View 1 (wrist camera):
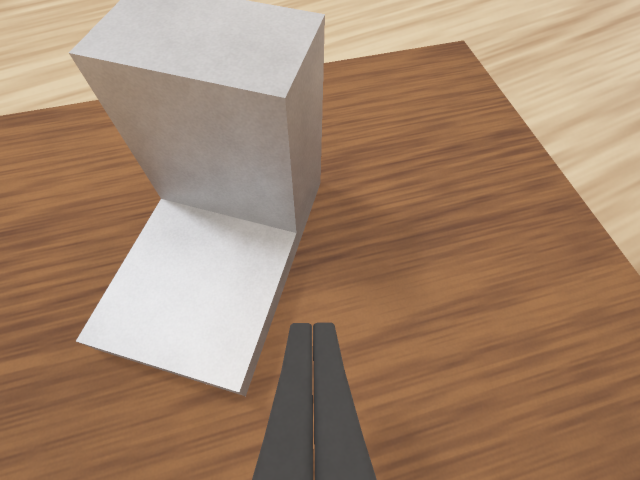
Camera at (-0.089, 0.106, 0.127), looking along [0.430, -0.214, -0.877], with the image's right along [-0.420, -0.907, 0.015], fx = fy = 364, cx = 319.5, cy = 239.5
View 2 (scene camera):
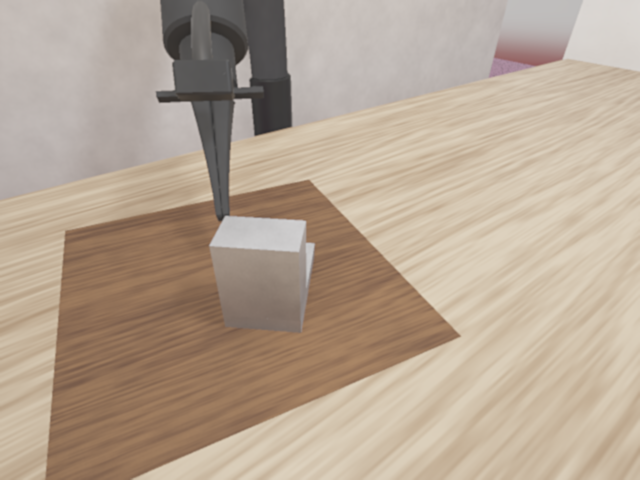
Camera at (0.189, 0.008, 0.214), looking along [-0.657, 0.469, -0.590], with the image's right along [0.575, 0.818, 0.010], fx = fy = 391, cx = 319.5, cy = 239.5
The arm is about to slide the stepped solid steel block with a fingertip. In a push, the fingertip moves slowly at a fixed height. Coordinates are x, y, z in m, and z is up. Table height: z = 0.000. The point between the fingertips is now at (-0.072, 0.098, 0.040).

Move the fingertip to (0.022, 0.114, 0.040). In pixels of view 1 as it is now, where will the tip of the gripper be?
(155, 110)

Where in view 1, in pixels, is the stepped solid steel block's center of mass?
(224, 171)

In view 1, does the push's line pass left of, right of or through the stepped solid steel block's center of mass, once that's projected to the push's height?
Left of it

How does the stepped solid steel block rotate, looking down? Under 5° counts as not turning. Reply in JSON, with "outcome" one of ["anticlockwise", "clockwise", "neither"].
{"outcome": "clockwise"}
